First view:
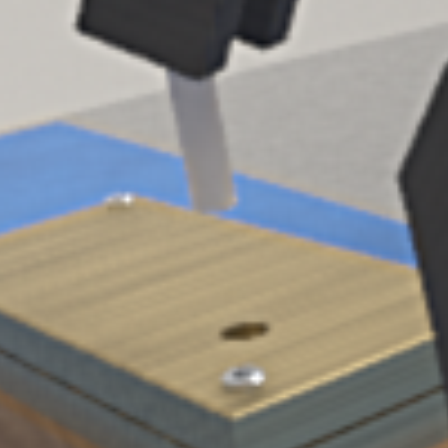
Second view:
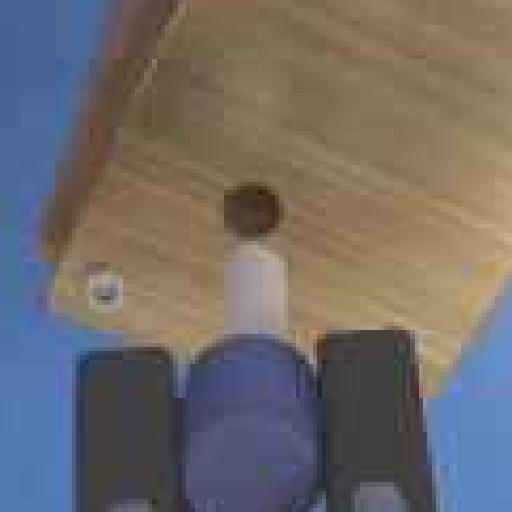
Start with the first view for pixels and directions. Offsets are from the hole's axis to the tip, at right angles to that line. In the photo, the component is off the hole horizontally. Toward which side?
The left side
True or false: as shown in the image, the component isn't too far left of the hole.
False
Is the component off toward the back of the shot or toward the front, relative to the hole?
Toward the back
